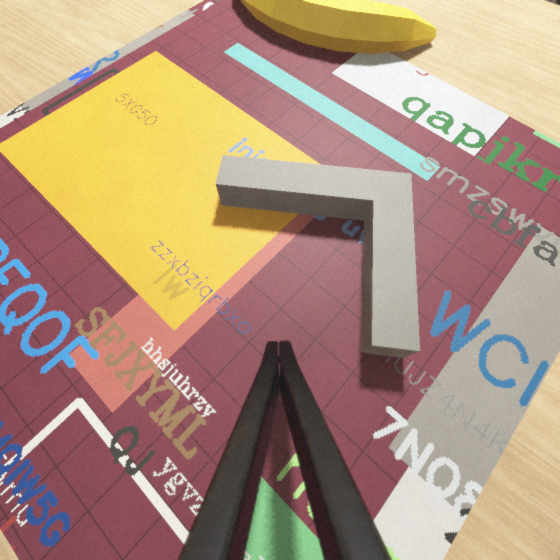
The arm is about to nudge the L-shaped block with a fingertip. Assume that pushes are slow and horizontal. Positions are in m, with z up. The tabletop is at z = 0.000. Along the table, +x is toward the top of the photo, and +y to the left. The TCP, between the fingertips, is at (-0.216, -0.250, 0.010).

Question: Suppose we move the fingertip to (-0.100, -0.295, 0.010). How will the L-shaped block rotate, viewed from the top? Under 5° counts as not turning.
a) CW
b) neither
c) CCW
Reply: a

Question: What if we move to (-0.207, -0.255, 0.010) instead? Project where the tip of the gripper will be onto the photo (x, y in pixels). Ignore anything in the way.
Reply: (289, 337)

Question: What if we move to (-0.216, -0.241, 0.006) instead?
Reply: (258, 358)

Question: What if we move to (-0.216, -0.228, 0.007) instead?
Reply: (229, 357)

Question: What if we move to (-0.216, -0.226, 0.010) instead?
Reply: (224, 356)
